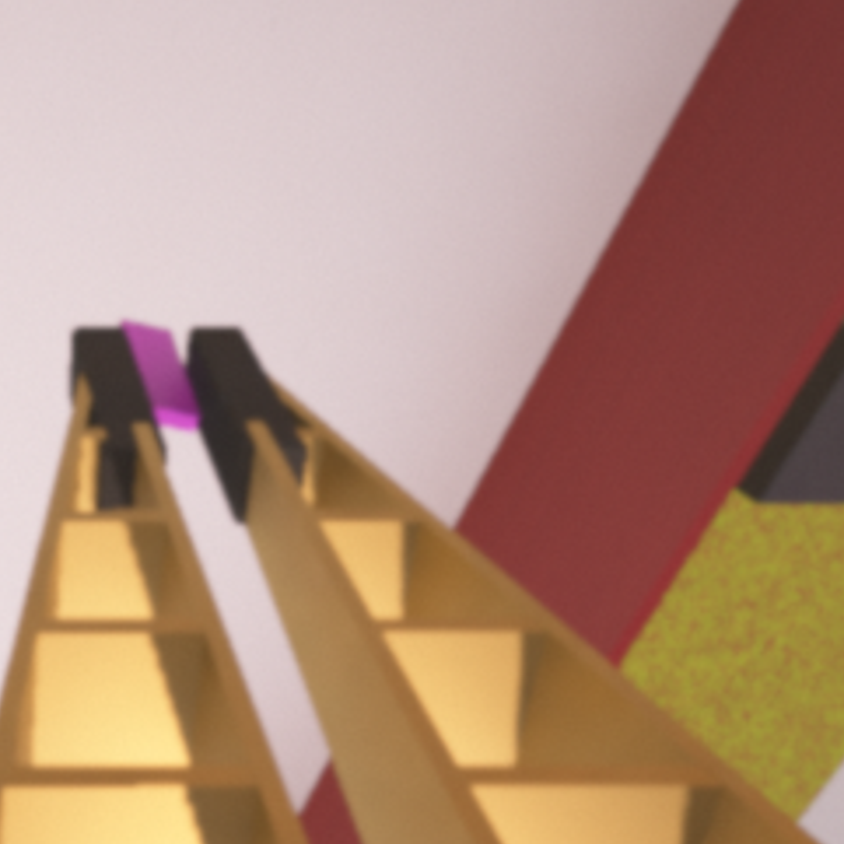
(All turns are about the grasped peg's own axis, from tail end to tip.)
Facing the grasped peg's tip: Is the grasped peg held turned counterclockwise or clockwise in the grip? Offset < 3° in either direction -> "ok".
Counterclockwise

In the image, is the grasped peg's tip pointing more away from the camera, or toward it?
Away

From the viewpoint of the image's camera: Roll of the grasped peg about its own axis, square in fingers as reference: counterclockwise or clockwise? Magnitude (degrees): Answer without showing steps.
Clockwise, 13°
